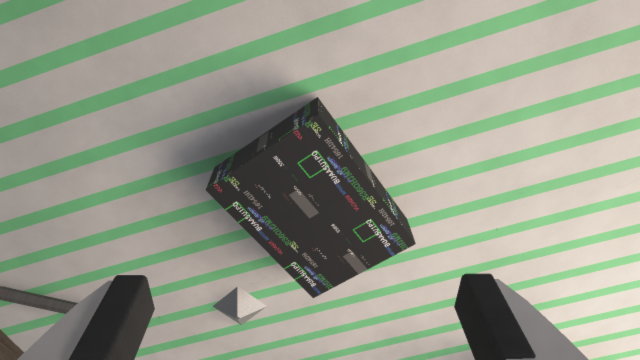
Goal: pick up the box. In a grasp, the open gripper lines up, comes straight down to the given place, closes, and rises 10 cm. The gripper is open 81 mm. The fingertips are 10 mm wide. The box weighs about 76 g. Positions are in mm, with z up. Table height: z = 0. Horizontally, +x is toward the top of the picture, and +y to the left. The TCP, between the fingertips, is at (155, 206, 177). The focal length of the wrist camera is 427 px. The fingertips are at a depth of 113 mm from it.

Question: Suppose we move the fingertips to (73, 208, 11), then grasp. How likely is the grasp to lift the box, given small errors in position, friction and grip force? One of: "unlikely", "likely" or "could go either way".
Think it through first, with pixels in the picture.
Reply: Open fingertips: (246, 204) and (362, 204)
Their height above the table: 11 mm
Way in: a finger hits the box at (242, 226).
Answer: unlikely

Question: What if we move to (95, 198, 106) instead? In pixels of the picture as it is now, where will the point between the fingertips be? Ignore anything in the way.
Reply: (323, 274)

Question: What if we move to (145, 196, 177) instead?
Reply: (339, 317)

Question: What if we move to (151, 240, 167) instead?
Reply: (186, 278)

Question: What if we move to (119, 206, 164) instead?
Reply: (307, 342)
